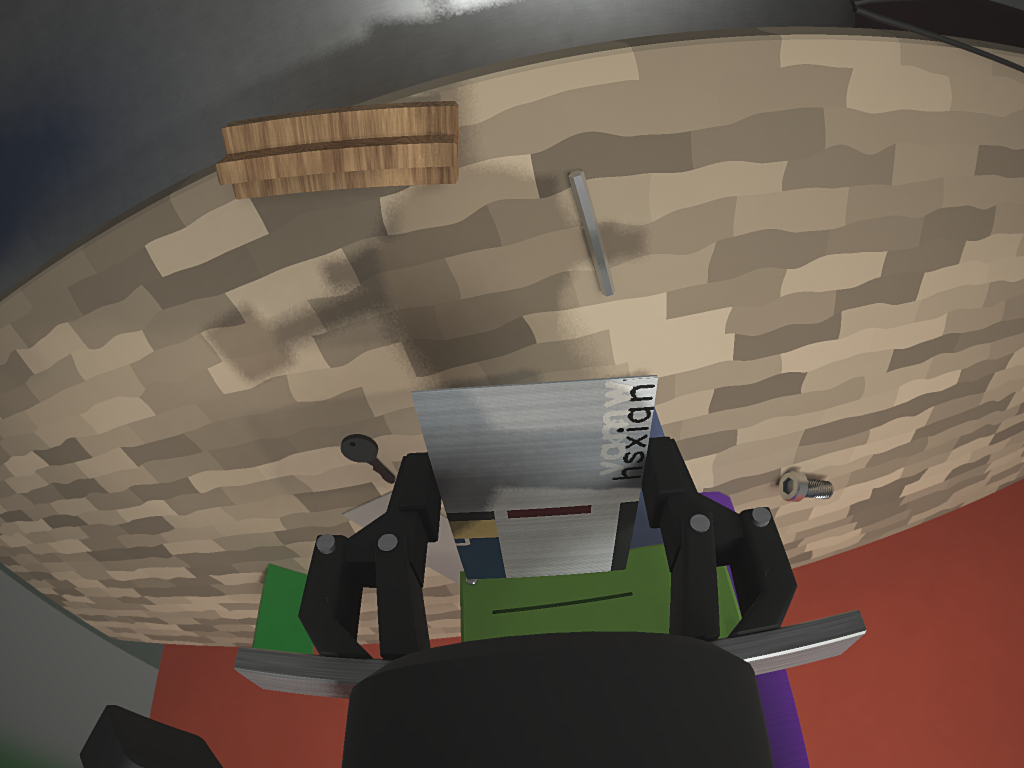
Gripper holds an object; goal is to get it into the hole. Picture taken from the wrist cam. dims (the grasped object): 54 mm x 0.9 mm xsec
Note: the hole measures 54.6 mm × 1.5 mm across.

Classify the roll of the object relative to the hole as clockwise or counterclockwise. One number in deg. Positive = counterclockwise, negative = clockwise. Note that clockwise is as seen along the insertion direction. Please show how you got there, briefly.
Across its leading end, its midline runs from (471, 578) to (621, 569)
Matched to the hole, that would run from (471, 581) to (620, 566)
So it's rolled about 3° clockwise
Answer: -3

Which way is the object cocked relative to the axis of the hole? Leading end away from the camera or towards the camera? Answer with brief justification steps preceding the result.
If it were straight, the object would be seen about 26° from end-on
It's seen about 28° from end-on
Its rear end leans 28 - 26 = 2° away from the camera, so its leading end points towards the camera
Answer: towards

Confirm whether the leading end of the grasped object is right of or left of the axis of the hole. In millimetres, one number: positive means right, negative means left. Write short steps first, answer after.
Leading end at (546, 574), hole at (562, 604)
Gap along the axis ≈ 29.2 mm
Pushed straight in, it lands at (552, 606)
Its miss has a component of 10.4 px left
Scale that way ≈ 2.6 px/mm
Offset = 10.4 / 2.6 = 4.0 mm
Answer: -4.0

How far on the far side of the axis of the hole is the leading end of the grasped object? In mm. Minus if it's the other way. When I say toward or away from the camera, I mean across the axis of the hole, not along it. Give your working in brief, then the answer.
Leading end at (546, 574), hole at (562, 604)
Gap along the axis ≈ 29.2 mm
Pushed straight in, it lands at (552, 606)
Its miss has a component of 0.8 px towards the camera
Scale that way ≈ 2.34 px/mm
Offset = 0.8 / 2.34 = 0.3 mm
Answer: -0.3

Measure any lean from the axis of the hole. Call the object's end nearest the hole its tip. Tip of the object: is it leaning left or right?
Left.

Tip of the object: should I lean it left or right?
Right.
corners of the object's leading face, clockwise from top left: (471, 577), (621, 567), (621, 570), (471, 579)
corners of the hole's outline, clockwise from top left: (494, 610), (630, 592), (630, 595), (494, 613)
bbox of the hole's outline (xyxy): [494, 592, 630, 613]
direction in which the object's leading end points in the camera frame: [0.08, 0.74, 0.67]
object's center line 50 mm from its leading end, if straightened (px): (530, 492)
